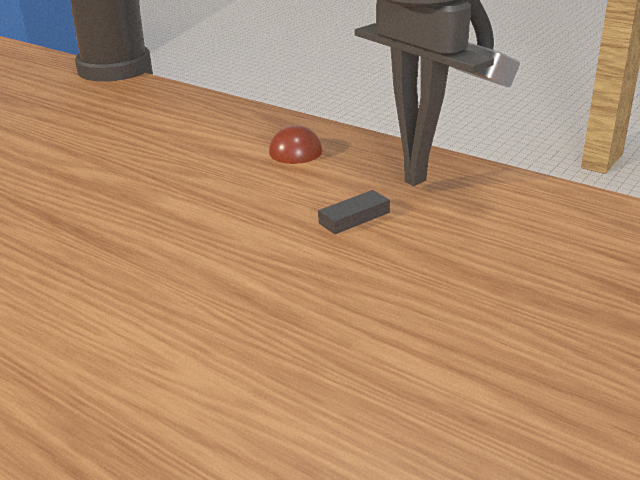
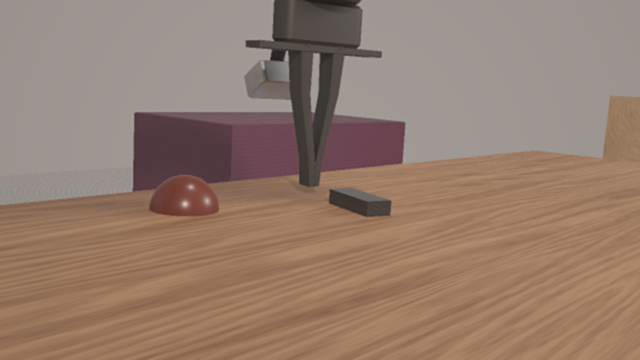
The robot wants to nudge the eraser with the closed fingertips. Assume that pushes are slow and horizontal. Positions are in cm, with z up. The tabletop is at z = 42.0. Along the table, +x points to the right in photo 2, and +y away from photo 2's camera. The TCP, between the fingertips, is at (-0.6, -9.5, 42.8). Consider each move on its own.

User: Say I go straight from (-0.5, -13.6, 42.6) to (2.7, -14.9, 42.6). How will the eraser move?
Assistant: It slides, and turns clockwise by about 15° (seen from above).

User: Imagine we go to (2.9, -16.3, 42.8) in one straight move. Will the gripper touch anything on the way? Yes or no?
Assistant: Yes

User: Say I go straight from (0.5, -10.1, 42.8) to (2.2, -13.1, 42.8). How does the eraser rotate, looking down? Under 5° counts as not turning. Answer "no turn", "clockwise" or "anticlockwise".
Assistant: no turn
